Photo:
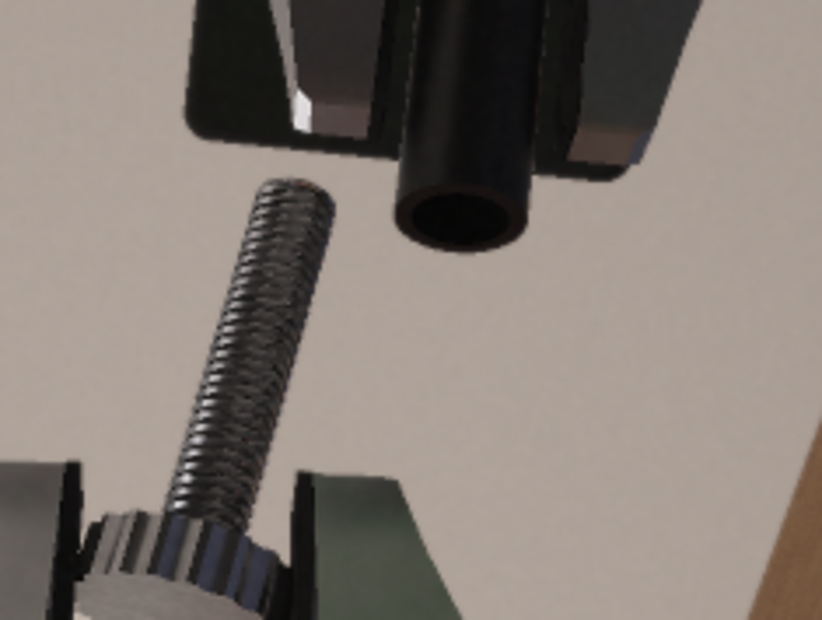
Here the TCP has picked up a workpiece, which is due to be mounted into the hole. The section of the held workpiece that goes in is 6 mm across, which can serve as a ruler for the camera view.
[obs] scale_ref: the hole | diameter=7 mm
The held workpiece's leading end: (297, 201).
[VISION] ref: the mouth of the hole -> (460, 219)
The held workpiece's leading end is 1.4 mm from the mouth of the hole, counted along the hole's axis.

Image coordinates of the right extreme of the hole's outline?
(509, 224)
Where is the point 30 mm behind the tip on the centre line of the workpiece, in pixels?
(186, 583)
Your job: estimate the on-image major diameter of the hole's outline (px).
99 px
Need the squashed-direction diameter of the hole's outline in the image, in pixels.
51 px
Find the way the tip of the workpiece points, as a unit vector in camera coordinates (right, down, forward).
[0.27, -0.90, 0.34]
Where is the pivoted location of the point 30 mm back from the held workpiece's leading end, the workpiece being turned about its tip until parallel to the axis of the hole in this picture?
(242, 603)
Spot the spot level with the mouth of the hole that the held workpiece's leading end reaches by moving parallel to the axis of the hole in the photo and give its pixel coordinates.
(299, 183)
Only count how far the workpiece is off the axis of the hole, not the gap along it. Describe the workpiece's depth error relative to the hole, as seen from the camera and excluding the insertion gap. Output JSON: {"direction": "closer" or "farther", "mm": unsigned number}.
{"direction": "closer", "mm": 3}
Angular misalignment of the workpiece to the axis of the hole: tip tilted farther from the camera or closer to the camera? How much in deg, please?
farther, 3.6°
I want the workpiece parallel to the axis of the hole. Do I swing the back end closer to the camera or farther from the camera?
farther
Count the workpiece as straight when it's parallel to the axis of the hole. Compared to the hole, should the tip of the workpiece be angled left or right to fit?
Left.
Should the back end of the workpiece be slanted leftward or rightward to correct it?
It should be slanted rightward.
